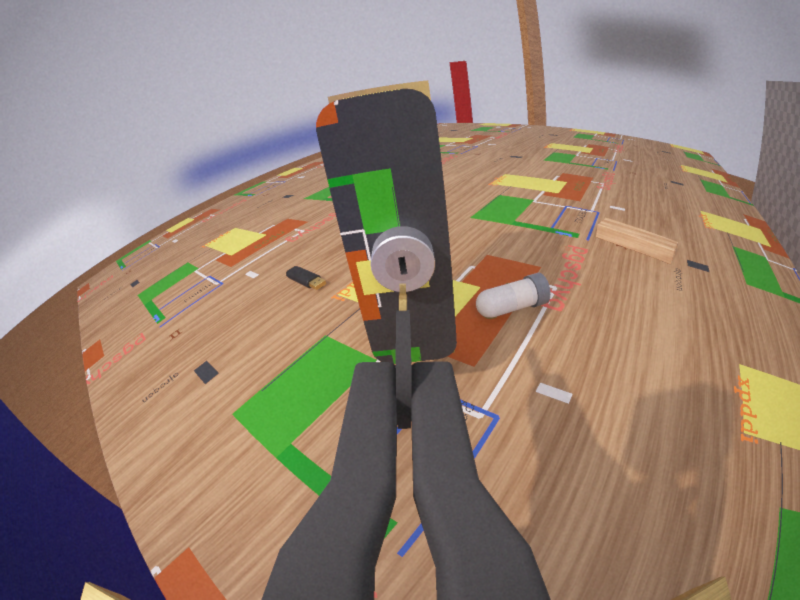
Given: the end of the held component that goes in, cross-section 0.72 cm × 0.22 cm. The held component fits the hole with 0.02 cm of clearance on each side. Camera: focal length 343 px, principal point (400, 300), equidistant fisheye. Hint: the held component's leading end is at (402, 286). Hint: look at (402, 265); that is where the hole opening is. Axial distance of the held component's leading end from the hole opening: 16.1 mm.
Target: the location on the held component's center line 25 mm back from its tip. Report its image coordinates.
(403, 337)

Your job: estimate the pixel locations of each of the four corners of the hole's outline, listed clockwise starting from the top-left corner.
(397, 257), (404, 256), (407, 274), (400, 274)

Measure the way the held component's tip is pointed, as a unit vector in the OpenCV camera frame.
[0.00, -0.58, 0.82]

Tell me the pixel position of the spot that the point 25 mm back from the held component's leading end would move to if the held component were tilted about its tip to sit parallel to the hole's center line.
(403, 337)

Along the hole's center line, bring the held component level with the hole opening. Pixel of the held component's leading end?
(402, 262)

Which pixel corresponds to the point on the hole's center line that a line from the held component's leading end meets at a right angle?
(403, 289)

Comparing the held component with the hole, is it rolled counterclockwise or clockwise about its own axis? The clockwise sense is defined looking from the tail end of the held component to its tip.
clockwise

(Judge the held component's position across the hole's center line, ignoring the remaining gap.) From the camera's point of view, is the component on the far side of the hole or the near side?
The near side

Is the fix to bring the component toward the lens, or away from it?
Away from the lens, 1 mm.
